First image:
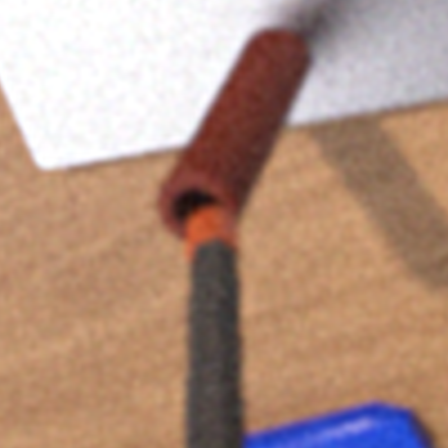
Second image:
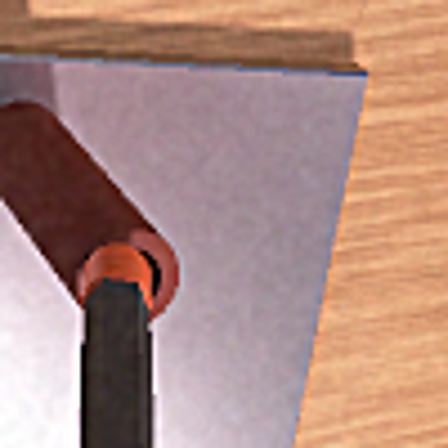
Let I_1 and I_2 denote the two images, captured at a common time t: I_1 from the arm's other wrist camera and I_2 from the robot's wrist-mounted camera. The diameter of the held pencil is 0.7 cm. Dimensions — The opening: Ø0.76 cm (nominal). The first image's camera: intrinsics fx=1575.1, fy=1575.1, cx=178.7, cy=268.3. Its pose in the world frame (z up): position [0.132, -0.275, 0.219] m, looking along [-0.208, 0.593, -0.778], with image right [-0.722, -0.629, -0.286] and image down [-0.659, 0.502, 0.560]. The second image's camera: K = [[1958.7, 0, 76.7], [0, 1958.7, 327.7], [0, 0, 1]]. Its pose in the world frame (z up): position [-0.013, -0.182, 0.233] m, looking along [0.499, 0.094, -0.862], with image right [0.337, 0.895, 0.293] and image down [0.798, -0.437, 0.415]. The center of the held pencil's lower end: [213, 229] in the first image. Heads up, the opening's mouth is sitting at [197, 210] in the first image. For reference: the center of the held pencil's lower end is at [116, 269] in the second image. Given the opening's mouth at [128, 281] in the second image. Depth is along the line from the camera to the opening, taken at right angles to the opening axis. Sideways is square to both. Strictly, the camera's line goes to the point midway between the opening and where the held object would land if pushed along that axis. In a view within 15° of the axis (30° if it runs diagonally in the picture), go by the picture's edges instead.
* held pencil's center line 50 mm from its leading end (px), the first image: [214, 432]
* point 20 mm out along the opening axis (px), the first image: [152, 296]
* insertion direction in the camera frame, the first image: [0.29, -0.56, 0.78]
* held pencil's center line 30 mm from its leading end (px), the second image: [116, 405]
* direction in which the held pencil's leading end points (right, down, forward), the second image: [0.02, -0.45, 0.89]
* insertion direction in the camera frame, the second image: [-0.29, -0.41, 0.86]
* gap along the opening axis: 2.0 mm
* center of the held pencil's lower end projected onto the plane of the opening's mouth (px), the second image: [111, 262]
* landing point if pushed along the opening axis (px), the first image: [217, 221]
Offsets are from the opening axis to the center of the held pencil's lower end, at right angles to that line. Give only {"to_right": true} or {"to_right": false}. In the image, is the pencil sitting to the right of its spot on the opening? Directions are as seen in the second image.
{"to_right": false}
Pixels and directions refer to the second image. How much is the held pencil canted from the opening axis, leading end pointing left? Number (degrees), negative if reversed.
-18
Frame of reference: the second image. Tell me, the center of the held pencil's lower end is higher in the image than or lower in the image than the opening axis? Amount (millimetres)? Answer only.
higher, 2.4 mm
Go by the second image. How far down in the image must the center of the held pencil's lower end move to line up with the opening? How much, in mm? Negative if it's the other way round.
2.4
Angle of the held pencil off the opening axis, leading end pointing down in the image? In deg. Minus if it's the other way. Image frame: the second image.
-1
